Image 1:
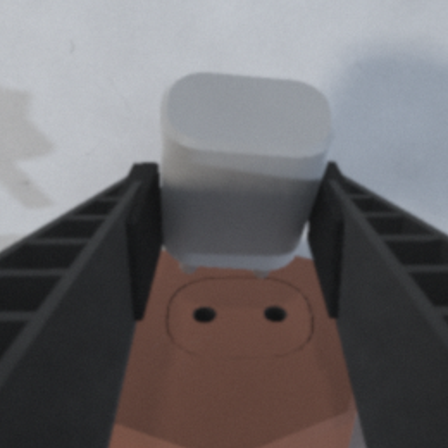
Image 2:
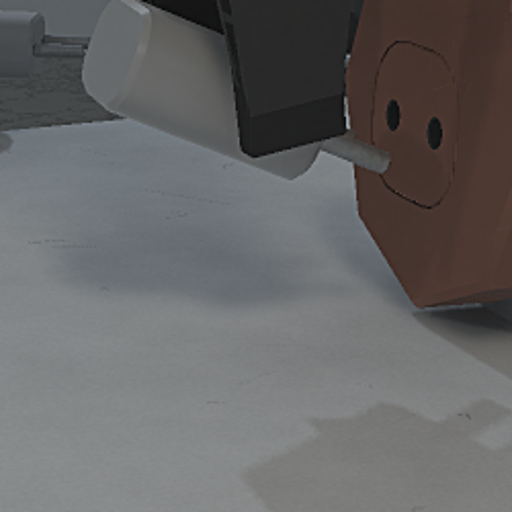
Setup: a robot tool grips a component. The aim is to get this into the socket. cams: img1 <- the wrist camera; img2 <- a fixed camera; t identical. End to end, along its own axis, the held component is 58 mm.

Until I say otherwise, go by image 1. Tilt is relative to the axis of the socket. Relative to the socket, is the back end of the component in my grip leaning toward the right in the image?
Yes
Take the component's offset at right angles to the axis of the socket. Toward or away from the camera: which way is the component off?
Away from the camera
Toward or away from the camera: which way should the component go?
Toward the camera
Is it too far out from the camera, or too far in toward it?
Too far out from the camera, 4.1 mm.
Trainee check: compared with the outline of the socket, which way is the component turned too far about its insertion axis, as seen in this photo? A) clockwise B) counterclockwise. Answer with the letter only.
A
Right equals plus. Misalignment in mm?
-4.4 mm
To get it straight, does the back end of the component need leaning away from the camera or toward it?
Away from the camera
